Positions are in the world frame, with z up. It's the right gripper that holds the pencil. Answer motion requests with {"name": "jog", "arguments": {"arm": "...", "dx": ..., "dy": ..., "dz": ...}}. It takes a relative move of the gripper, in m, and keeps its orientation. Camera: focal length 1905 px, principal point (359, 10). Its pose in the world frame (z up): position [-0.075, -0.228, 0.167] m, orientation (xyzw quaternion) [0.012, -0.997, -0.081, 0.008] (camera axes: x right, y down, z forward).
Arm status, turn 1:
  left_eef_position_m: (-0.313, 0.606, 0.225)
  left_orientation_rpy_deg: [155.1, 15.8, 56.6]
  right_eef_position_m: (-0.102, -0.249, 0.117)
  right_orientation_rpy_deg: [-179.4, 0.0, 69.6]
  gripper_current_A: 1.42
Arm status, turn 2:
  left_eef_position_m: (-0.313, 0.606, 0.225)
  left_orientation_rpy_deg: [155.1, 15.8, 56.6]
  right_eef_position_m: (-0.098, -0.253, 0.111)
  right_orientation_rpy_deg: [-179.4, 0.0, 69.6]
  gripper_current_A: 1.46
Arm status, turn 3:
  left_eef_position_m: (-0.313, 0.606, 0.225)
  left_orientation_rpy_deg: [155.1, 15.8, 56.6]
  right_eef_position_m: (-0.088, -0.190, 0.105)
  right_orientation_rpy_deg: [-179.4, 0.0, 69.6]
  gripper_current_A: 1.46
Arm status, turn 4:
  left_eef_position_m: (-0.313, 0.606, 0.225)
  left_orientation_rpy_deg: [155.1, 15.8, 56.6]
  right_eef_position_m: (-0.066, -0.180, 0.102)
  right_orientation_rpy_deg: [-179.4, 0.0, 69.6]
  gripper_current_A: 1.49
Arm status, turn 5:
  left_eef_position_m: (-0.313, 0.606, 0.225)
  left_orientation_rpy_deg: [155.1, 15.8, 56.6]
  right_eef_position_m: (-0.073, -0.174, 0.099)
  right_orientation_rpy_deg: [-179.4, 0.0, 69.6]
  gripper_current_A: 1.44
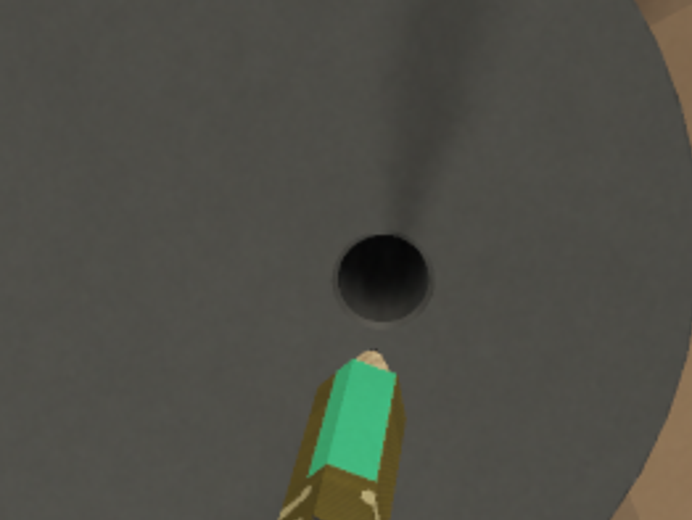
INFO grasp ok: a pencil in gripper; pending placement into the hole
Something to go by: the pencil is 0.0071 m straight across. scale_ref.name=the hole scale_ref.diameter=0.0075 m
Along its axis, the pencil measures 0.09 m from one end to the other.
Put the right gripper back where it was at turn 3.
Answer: {"name": "jog", "arguments": {"arm": "right", "dx": -0.015, "dy": -0.016, "dz": 0.006}}
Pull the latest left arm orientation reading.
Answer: [155.1, 15.8, 56.6]
